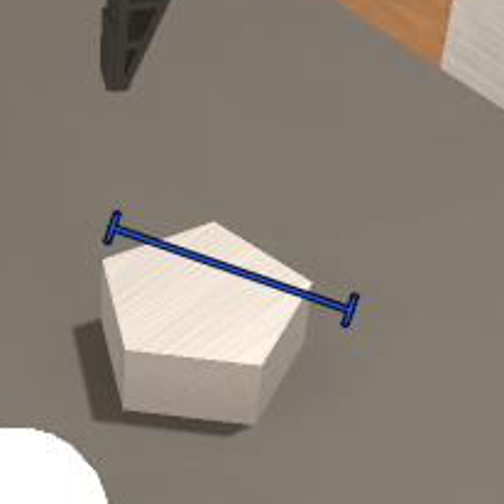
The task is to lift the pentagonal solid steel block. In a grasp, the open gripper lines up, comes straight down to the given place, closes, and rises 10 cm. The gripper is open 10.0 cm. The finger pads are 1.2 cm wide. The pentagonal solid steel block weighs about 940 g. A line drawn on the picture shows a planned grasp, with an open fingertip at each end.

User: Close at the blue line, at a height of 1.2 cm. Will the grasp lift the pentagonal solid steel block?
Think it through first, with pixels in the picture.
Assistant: Open fingertips: [112, 227] and [350, 310]
Way in: clear.
The fingers overlap it by 1.9 cm from their tips.
They meet a corner or a slope.
That's too steep for friction to hold.
Answer: No
